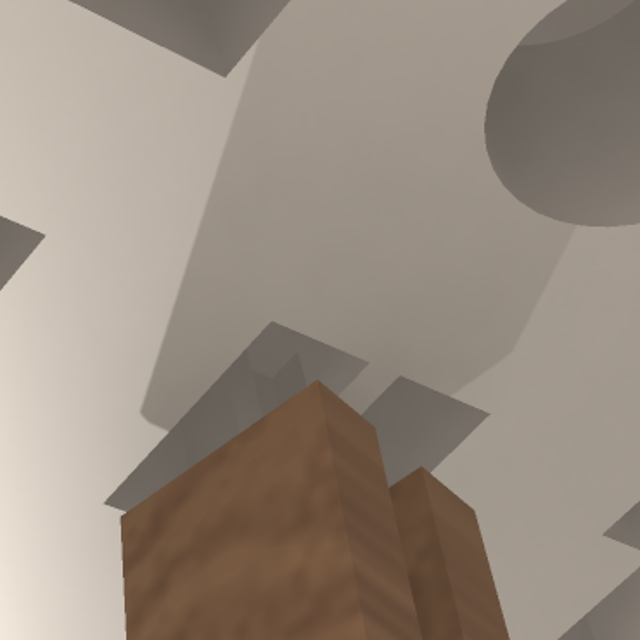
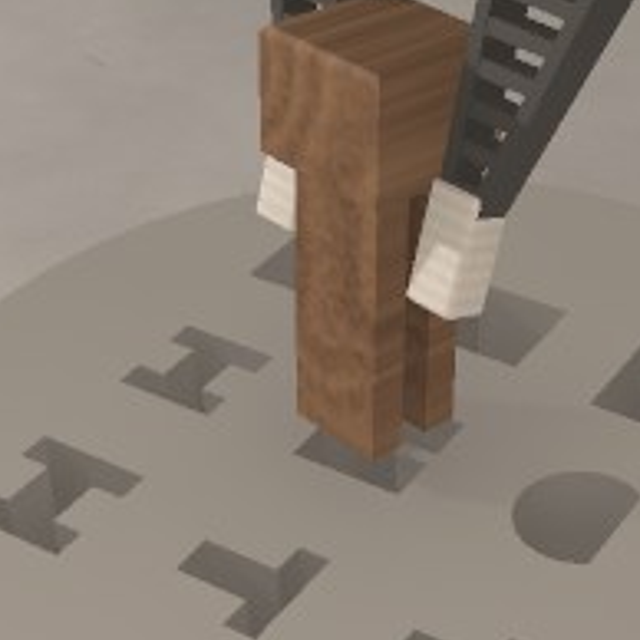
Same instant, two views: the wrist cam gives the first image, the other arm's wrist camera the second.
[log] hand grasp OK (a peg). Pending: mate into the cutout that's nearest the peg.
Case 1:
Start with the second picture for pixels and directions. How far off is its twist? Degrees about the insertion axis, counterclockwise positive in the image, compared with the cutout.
-13
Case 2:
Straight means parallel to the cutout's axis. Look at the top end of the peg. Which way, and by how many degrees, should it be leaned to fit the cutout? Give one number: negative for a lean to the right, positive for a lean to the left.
+4°
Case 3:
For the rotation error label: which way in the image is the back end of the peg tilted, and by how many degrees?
Right, 4°
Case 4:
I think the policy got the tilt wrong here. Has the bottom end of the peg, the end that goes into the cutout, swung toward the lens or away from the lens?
toward
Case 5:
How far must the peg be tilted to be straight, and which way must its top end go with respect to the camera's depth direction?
4 degrees, top end toward the camera
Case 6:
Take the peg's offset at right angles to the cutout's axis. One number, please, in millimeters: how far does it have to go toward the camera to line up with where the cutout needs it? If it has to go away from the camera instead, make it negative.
+0.7 mm
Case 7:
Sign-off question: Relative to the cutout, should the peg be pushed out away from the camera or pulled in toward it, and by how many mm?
In toward the camera, 0.7 mm
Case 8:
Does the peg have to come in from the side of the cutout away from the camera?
Yes
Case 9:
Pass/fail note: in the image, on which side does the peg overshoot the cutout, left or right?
Left
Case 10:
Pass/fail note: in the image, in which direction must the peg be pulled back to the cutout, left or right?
Right
